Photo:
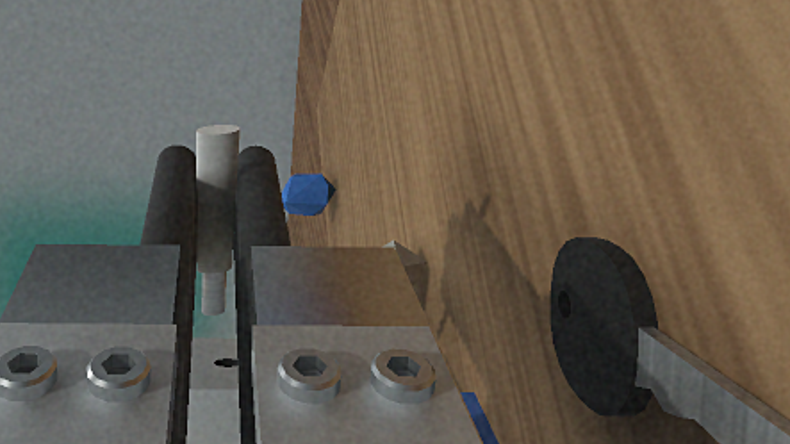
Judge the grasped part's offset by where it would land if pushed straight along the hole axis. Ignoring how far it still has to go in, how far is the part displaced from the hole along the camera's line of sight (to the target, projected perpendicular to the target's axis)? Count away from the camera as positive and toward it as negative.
+6 mm
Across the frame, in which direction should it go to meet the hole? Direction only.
right
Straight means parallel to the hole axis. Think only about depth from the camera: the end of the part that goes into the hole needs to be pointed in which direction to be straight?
Toward the camera
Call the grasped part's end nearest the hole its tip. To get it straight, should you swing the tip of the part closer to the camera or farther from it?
closer
